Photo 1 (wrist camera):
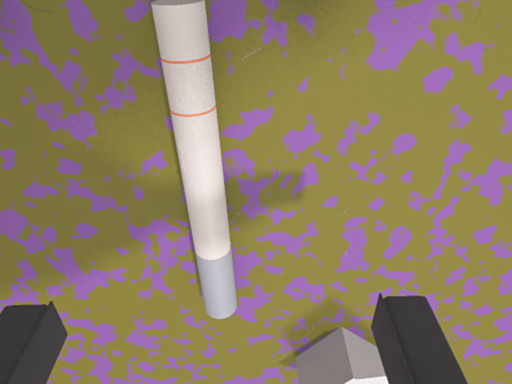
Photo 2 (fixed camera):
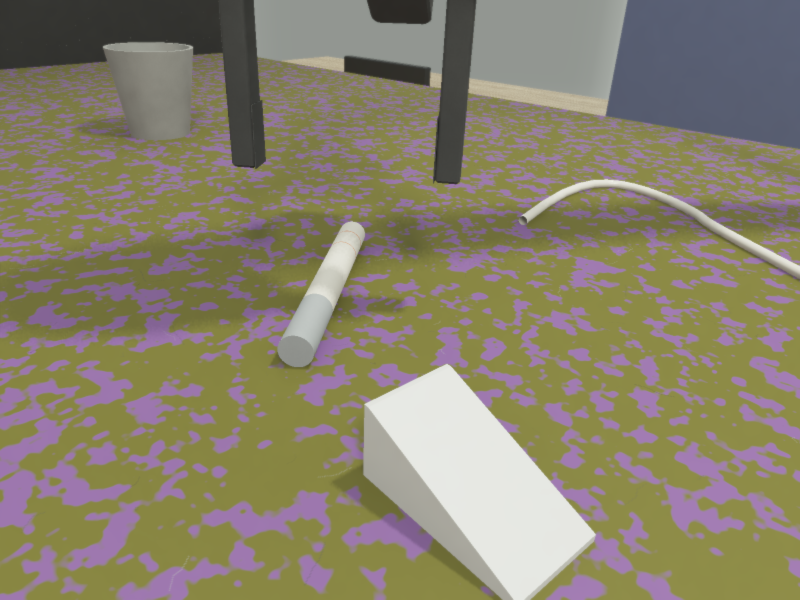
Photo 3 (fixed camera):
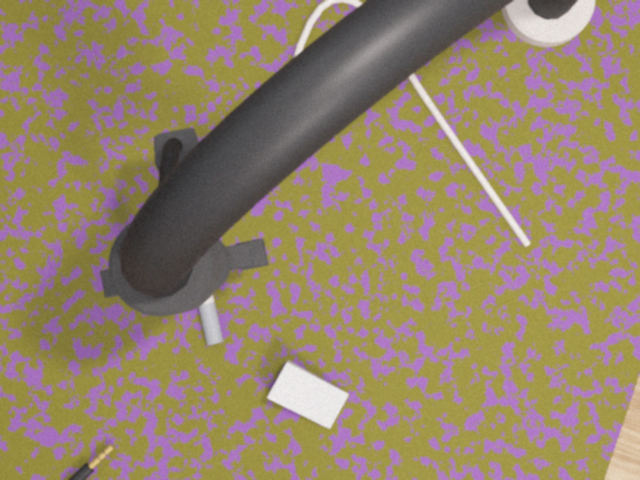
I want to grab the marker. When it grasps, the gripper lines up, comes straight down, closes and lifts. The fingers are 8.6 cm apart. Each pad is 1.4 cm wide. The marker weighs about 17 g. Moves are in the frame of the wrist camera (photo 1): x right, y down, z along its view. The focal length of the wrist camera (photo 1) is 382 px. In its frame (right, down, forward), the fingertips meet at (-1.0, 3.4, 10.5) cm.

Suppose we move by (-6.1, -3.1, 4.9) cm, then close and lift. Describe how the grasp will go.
A finger hits the marker on the way in.

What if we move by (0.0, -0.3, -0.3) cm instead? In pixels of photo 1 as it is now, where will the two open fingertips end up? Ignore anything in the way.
(55, 311) and (377, 303)

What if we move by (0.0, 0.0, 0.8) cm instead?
(75, 308) and (365, 301)

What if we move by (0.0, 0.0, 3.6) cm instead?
(110, 285) and (343, 280)

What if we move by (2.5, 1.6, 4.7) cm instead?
(183, 320) and (400, 315)
